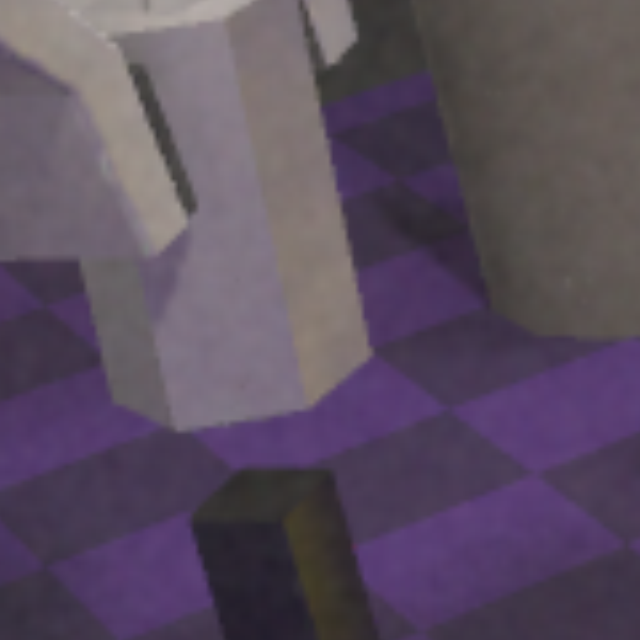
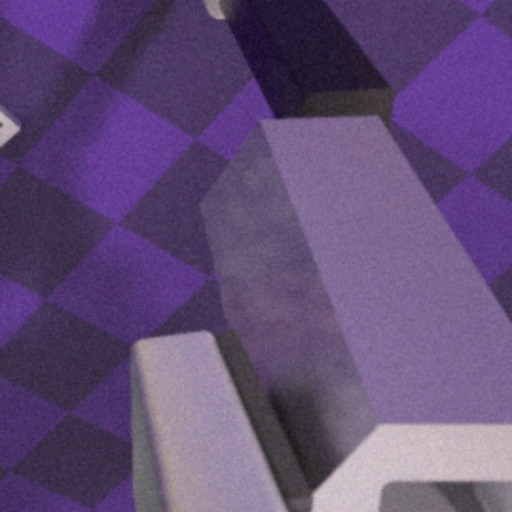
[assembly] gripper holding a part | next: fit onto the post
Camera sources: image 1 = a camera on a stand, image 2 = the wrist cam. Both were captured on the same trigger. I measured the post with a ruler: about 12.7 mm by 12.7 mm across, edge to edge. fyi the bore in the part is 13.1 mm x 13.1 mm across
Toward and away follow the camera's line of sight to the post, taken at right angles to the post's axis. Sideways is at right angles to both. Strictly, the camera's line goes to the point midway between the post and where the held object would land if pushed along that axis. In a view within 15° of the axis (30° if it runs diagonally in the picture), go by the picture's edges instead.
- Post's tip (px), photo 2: (345, 129)
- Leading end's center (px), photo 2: (310, 199)
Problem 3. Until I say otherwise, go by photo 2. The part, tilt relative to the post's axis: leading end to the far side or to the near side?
Far side
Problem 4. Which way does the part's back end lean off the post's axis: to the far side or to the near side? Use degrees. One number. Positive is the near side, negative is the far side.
3
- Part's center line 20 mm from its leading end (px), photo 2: (354, 301)
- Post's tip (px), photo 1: (260, 494)
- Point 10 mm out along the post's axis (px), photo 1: (239, 420)
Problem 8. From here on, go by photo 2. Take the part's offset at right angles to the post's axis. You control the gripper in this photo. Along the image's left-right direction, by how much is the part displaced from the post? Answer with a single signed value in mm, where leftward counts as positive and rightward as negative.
+8.7 mm
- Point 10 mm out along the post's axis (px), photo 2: (370, 169)
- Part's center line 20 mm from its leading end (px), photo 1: (209, 226)
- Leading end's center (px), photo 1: (243, 380)
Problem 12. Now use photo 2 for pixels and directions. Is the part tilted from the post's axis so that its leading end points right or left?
Right
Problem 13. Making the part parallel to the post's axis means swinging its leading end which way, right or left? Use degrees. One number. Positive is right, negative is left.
-2
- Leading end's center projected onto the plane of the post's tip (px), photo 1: (266, 461)
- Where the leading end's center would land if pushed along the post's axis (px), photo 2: (288, 154)
